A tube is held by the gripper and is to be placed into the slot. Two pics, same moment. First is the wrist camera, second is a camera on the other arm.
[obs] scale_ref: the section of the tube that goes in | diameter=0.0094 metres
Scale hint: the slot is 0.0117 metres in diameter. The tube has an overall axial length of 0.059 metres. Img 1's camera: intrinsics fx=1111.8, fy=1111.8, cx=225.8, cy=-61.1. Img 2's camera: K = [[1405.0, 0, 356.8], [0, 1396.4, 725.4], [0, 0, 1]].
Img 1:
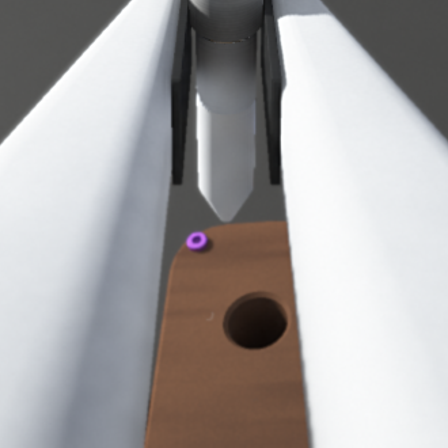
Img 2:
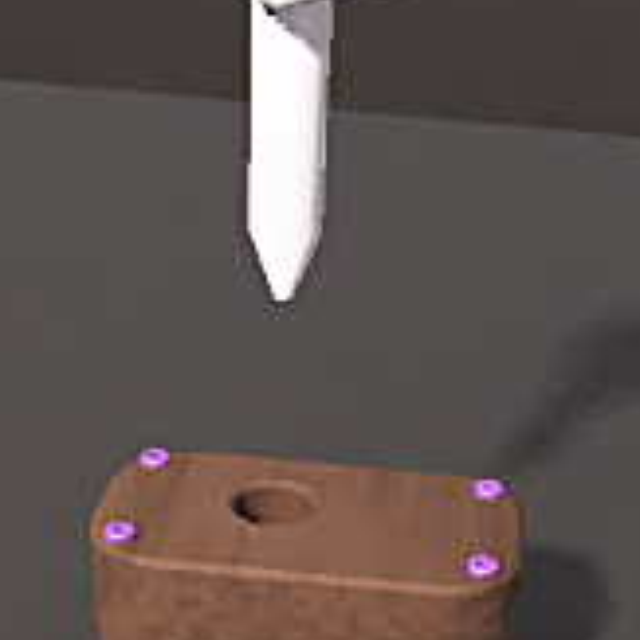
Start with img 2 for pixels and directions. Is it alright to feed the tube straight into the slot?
Not yet. Swing the tube's rear end 11 deg to the near side, pivoting on its tip. Shift the tube 1 mm left. Then slide it straight in.
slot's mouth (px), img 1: [256, 320]
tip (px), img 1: [226, 216]
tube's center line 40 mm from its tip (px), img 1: [226, 41]
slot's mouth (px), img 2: [273, 501]
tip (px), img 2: [283, 297]
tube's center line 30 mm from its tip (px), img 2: [291, 45]
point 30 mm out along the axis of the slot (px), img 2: [274, 302]
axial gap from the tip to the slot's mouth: 31 mm
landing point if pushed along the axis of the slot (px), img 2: [281, 502]
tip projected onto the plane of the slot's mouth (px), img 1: [256, 325]
